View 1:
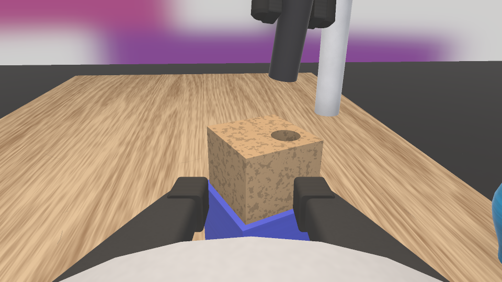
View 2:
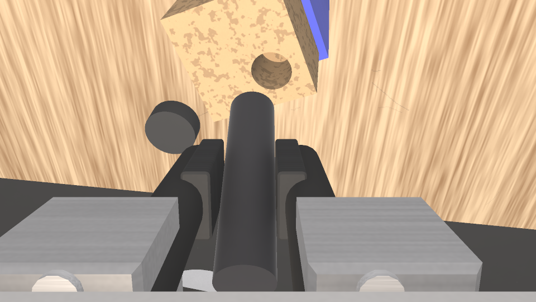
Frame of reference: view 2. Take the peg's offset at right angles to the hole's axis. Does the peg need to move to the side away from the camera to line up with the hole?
Yes

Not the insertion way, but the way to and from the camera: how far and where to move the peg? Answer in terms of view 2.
1 mm farther from the camera

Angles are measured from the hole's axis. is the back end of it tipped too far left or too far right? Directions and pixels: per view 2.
right

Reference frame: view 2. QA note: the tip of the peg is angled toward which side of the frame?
Left

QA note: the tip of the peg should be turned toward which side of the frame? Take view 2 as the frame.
Right

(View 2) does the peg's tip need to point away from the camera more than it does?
yes

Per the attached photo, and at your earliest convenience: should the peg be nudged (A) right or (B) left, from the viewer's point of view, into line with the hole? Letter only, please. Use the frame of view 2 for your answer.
A

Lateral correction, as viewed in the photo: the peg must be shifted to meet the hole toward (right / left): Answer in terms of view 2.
Right
